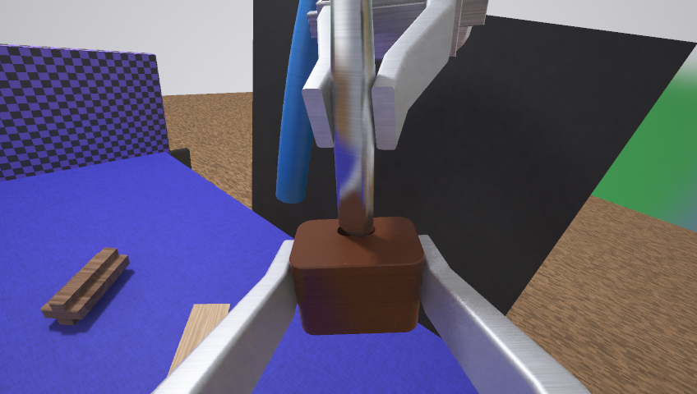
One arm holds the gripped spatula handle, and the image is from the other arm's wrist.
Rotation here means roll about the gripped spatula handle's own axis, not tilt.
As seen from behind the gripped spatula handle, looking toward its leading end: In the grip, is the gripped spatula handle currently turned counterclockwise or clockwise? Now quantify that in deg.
Clockwise, 13°
